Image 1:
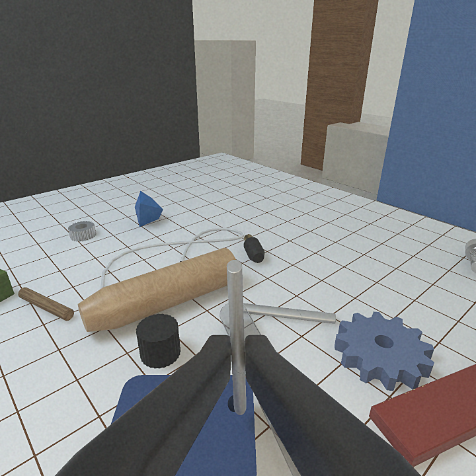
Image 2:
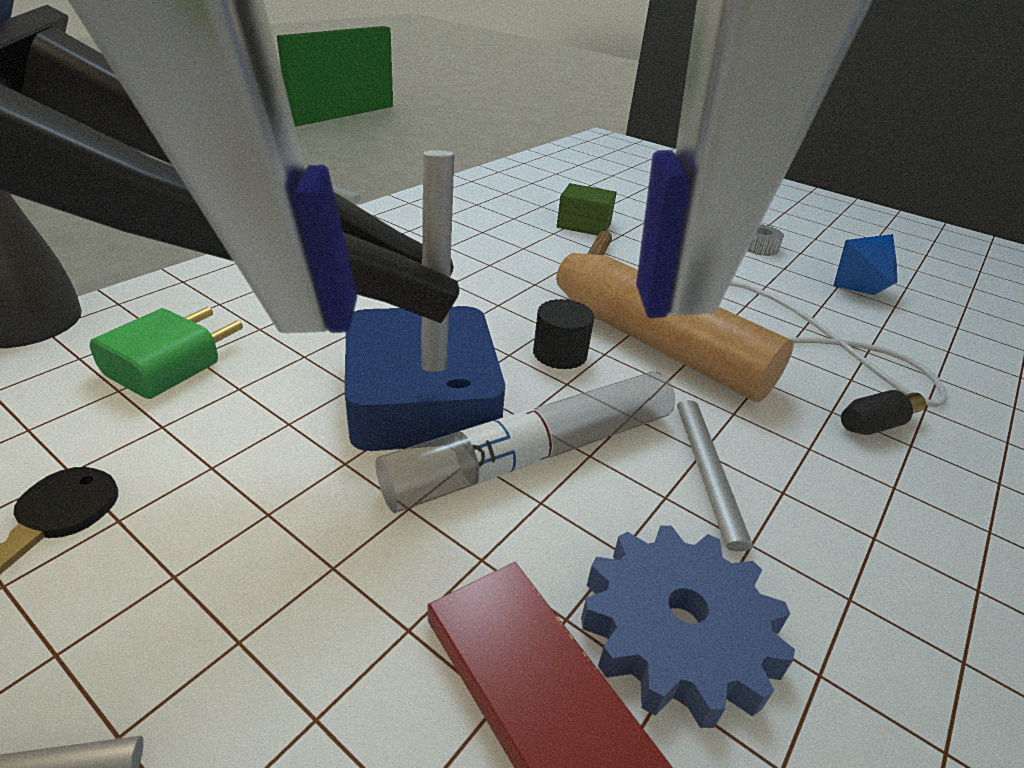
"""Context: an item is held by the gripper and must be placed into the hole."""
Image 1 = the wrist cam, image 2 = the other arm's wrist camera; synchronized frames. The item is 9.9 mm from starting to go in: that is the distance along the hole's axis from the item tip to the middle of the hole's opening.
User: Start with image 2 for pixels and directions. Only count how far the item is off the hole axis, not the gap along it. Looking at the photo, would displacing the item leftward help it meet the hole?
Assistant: No
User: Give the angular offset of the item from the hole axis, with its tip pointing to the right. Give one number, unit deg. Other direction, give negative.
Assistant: -0.8
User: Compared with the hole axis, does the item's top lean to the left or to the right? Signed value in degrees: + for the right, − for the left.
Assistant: 0.8
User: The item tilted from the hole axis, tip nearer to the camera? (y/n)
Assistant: yes
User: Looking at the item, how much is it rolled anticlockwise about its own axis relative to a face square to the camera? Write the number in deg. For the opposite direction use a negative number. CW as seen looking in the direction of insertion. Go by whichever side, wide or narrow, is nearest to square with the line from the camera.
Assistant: 6.1
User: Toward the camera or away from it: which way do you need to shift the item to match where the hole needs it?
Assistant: Away
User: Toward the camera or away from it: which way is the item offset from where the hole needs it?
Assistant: Toward
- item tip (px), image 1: (240, 406)
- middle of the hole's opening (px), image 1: (233, 403)
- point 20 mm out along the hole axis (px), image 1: (233, 374)
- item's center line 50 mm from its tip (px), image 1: (236, 319)
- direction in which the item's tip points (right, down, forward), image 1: [0.03, 0.89, 0.46]
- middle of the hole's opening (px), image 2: (458, 383)
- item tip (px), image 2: (434, 367)
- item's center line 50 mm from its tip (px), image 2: (437, 233)
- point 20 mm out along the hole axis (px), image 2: (460, 338)
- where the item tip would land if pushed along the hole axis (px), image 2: (434, 389)
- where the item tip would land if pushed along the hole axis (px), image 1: (240, 420)
